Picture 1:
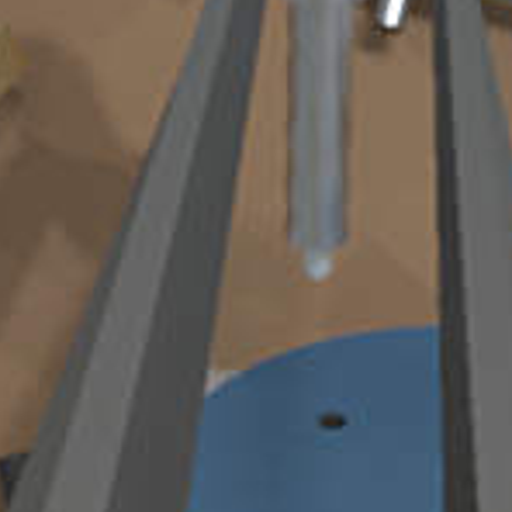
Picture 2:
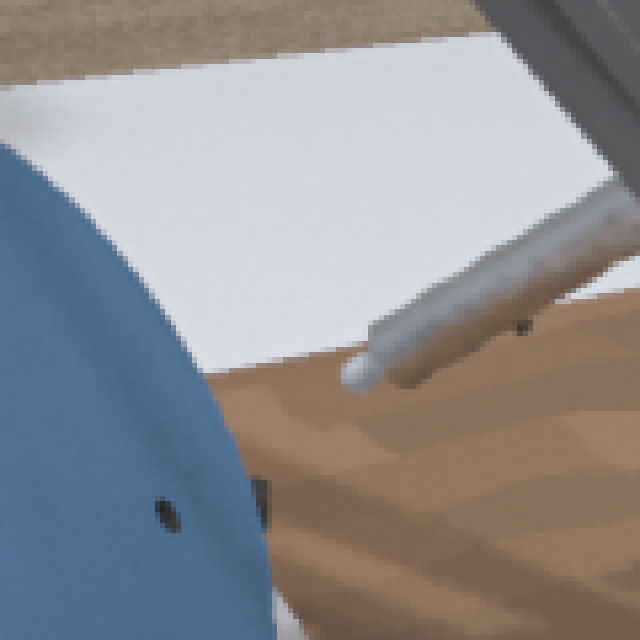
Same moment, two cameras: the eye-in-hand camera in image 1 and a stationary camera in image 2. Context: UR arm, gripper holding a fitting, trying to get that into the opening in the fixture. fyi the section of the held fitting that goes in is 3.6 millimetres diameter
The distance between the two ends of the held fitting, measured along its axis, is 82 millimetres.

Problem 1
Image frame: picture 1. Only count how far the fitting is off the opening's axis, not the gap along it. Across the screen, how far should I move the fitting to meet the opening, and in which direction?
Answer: 2 mm to the right
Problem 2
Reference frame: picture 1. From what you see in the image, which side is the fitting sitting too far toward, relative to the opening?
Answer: The left
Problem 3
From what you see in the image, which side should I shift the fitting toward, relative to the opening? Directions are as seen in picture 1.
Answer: The right
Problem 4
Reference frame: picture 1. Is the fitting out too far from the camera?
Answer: No
